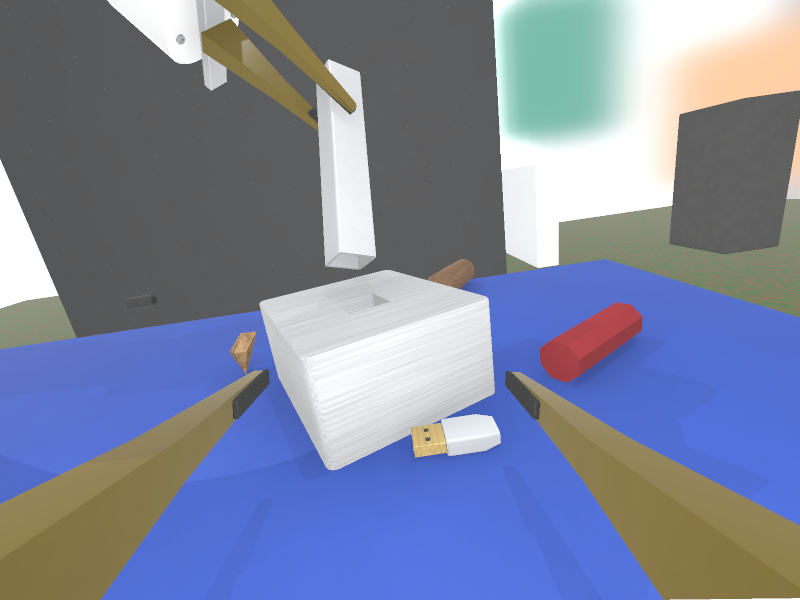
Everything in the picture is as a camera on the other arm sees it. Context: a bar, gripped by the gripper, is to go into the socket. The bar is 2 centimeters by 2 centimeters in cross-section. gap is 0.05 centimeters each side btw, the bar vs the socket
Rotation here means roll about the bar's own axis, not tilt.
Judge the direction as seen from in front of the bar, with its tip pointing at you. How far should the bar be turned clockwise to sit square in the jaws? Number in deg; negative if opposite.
-8

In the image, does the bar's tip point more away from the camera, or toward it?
Toward

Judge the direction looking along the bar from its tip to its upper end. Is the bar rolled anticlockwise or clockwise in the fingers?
Clockwise
